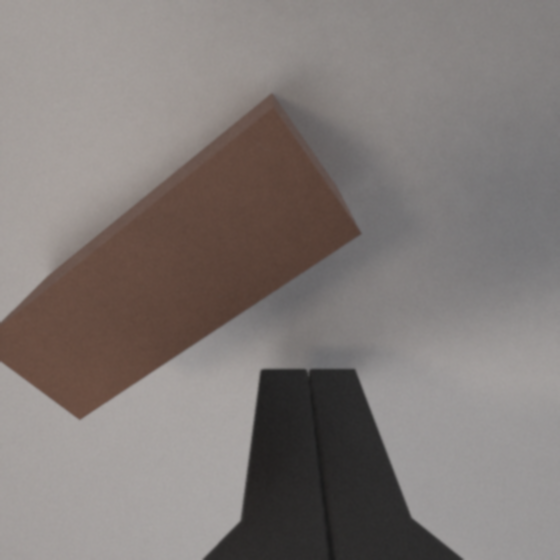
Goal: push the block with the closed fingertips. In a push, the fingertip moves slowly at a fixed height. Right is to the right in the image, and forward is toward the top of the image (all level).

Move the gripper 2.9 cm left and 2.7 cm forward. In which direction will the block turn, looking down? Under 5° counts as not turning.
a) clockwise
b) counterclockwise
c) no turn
a
